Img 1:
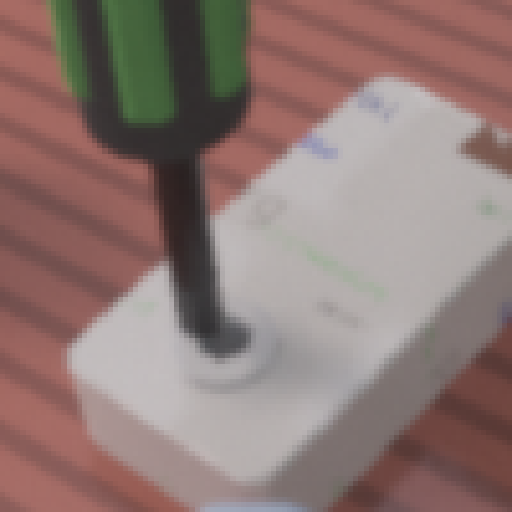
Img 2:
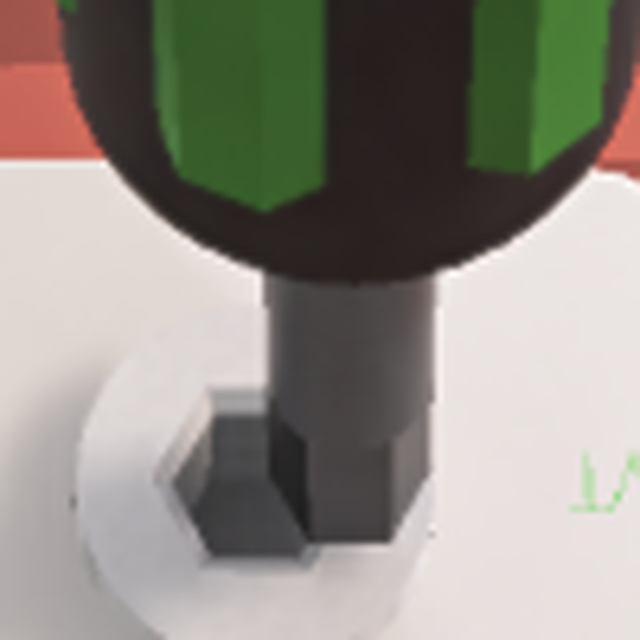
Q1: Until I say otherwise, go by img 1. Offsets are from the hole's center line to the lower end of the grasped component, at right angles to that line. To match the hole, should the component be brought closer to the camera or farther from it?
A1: Closer

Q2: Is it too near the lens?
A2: No

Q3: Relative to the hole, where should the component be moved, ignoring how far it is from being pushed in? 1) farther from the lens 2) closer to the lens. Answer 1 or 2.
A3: 2

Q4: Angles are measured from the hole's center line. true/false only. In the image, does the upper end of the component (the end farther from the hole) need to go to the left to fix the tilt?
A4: true

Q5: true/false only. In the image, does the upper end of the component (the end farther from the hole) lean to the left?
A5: false

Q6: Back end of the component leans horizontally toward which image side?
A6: Right

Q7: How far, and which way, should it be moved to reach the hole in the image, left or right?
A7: 2 mm right

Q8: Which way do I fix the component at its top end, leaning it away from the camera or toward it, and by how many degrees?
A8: Away from the camera, 2°

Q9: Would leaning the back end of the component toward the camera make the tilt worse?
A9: Yes
